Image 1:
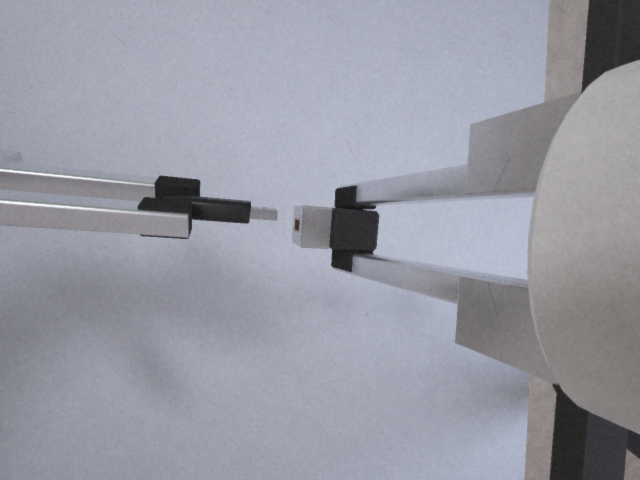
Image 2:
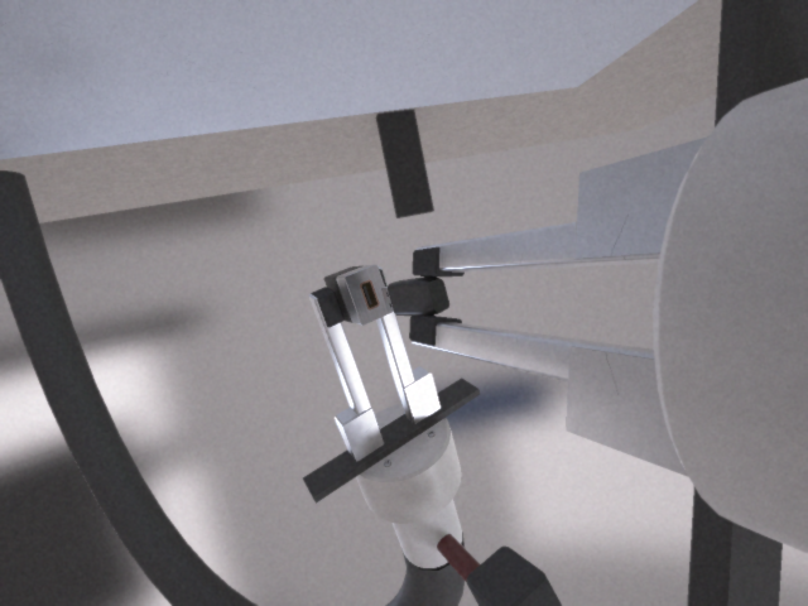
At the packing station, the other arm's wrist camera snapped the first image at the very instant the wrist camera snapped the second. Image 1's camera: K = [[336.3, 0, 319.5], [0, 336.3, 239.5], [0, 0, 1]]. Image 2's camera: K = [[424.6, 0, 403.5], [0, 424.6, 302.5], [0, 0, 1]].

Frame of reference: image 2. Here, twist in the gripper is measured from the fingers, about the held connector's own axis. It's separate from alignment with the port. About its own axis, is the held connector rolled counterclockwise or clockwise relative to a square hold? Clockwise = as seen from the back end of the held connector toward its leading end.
counterclockwise
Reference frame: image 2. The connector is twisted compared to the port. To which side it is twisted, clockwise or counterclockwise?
Clockwise
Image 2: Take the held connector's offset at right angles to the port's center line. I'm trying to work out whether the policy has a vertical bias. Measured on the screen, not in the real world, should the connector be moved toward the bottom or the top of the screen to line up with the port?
Top
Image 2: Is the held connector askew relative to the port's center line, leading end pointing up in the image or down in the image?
down
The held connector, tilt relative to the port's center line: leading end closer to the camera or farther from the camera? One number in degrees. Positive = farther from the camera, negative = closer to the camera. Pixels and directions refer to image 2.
1
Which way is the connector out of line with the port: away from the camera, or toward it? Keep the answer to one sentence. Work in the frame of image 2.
It is out of line away from the camera.
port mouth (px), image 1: [297, 225]
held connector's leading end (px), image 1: [276, 214]
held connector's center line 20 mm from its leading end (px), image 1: [231, 210]
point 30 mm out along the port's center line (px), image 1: [231, 220]
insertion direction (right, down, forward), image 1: [0.97, 0.05, 0.24]
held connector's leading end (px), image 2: [388, 298]
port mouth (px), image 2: [369, 294]
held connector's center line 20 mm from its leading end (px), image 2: [406, 297]
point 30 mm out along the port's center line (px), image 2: [396, 296]
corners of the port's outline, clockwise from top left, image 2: [361, 284], [369, 281], [378, 304], [369, 308]
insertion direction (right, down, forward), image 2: [-0.46, -0.04, 0.89]
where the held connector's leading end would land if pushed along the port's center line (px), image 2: [379, 298]
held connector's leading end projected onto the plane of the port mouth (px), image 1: [298, 215]
